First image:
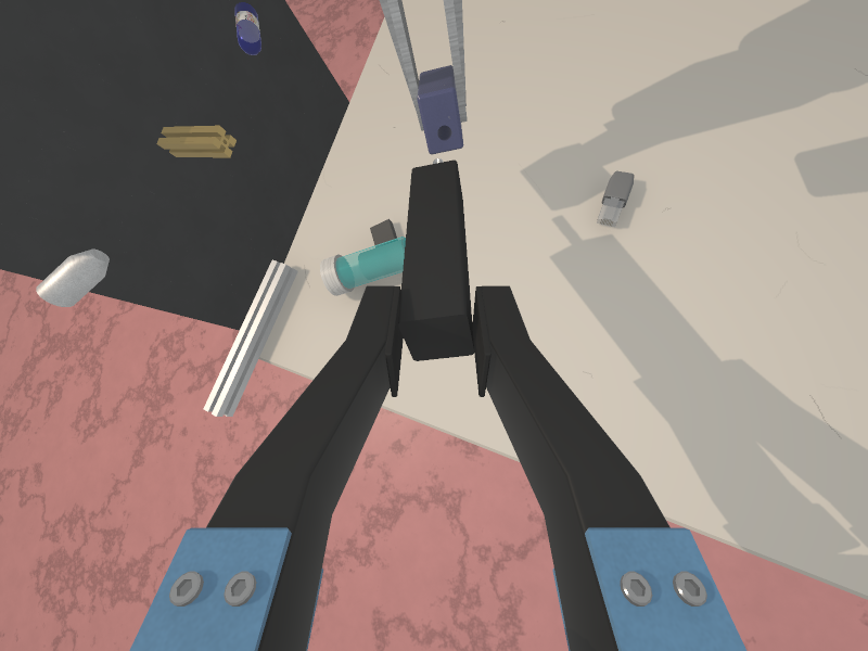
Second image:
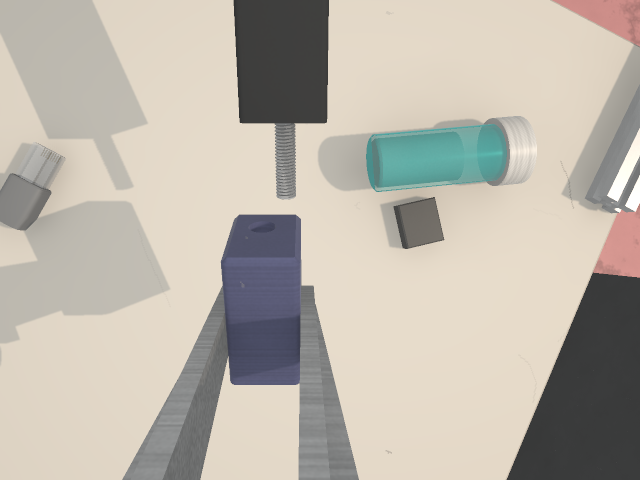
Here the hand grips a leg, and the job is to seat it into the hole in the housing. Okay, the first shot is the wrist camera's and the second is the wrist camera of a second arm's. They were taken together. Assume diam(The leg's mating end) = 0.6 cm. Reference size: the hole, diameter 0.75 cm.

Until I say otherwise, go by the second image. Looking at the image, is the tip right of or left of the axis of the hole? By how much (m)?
right, 0.007 m
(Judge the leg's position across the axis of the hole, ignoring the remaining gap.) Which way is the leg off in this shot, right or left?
It's off to the right.
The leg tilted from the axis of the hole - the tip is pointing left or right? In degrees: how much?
0 degrees
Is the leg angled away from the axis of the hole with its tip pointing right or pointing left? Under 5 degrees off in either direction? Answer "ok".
ok
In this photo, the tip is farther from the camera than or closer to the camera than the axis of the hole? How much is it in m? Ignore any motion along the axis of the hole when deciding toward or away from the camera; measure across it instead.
farther, 0.013 m
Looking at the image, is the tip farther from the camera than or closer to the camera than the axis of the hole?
farther
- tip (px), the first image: (438, 163)
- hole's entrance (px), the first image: (444, 133)
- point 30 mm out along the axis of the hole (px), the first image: (445, 159)
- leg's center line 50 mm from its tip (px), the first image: (438, 214)
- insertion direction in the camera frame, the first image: [0.00, -0.76, 0.65]
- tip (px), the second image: (286, 196)
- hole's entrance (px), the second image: (262, 226)
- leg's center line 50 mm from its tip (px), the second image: (283, 10)
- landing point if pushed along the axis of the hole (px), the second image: (286, 208)
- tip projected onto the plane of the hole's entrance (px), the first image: (438, 160)
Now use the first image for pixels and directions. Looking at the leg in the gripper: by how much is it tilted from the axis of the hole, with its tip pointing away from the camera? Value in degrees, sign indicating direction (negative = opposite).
0
